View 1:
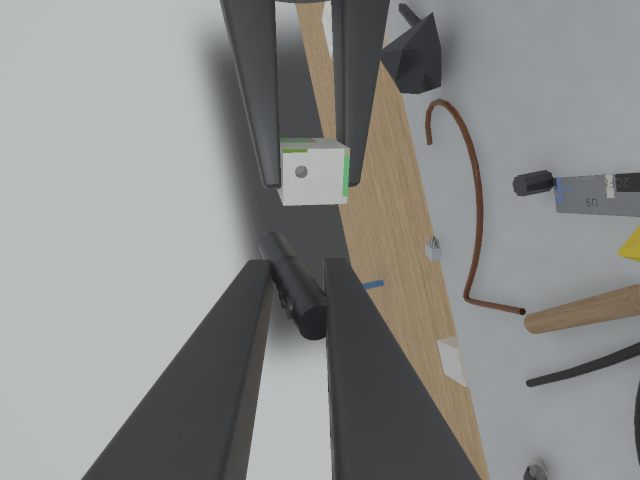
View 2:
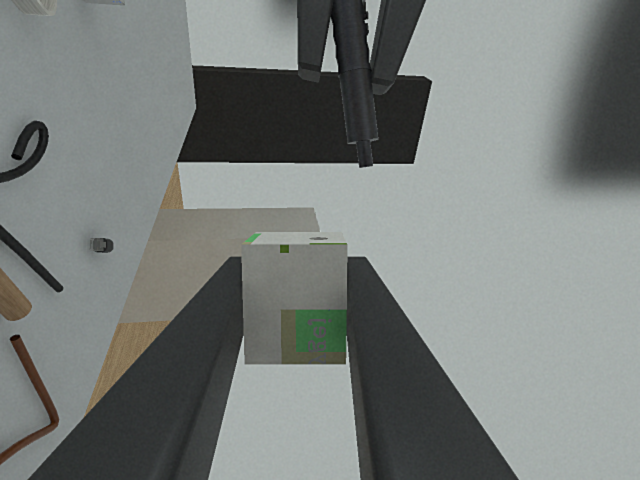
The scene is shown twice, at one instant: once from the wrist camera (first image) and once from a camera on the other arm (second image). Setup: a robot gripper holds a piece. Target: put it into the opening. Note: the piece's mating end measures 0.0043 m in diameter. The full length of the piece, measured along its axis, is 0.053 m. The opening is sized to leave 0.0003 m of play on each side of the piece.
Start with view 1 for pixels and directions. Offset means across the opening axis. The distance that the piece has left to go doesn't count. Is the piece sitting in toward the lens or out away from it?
out
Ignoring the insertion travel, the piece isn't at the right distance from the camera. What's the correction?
Bring it closer to the camera.
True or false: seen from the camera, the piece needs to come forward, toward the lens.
True
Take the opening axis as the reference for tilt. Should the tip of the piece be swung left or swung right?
It should be swung right.
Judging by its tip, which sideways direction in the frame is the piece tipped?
Left
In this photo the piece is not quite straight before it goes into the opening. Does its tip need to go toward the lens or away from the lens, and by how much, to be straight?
Away from the lens, 4°
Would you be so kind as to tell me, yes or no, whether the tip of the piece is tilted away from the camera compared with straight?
No
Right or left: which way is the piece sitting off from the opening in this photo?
left
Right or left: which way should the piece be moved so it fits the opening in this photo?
right
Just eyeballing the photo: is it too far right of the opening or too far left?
It's too far left.
